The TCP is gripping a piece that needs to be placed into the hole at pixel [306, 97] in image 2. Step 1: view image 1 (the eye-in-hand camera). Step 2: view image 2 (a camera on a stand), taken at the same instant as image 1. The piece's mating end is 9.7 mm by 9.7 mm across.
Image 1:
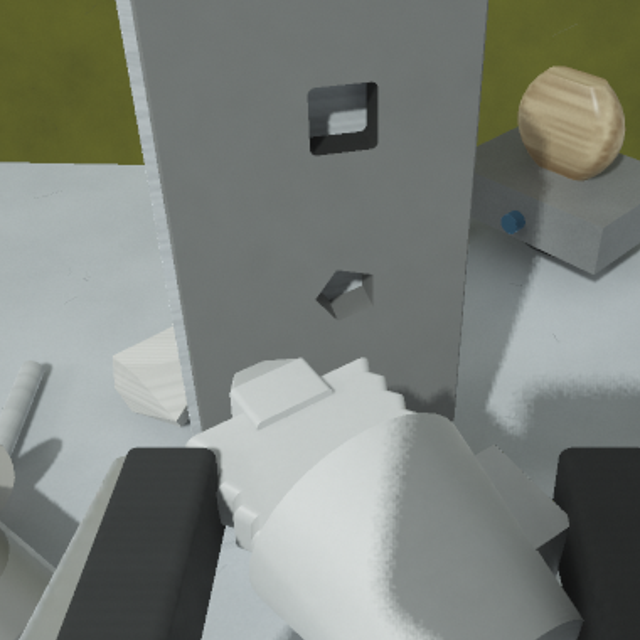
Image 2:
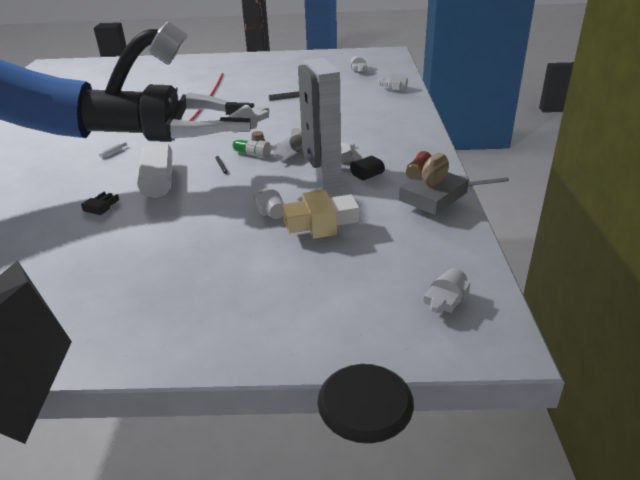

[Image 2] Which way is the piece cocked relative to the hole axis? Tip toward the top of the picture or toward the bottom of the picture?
Up
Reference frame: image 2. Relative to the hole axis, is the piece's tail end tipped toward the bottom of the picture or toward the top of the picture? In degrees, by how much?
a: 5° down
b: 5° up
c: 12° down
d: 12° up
c
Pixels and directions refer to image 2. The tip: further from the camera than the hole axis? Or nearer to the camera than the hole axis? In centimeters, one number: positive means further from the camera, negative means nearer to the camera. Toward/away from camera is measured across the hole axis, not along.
2.51
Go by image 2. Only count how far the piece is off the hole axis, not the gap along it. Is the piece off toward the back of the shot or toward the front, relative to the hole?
Toward the back
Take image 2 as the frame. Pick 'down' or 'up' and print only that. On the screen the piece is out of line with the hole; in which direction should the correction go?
up
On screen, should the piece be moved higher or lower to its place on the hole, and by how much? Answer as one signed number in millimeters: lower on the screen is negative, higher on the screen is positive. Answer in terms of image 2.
+6.2 mm
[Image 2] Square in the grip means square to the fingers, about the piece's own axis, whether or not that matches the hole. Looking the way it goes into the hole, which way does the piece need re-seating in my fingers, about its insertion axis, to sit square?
Counterclockwise
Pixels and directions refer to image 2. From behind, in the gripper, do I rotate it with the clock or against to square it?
against
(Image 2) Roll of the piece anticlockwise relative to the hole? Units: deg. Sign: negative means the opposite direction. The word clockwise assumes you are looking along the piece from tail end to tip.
0
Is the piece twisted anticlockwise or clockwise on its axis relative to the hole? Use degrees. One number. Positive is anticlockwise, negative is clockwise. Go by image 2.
0
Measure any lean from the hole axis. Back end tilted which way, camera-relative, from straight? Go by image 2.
Toward the camera.
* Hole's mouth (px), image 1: (343, 119)
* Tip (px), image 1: (250, 379)
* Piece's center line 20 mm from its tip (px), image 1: (345, 493)
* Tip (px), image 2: (268, 109)
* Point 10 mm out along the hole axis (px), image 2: (296, 99)
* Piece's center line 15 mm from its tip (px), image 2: (256, 114)
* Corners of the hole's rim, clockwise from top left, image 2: (304, 91), (307, 94), (307, 104), (304, 101)
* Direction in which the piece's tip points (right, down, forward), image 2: [0.79, -0.44, 0.43]
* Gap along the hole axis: 3.64 cm
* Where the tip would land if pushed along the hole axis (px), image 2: (301, 104)
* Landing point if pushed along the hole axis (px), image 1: (209, 227)
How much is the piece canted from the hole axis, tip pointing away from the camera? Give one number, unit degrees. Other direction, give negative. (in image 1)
-12
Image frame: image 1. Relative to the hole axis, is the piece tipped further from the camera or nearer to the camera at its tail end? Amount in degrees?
12° further
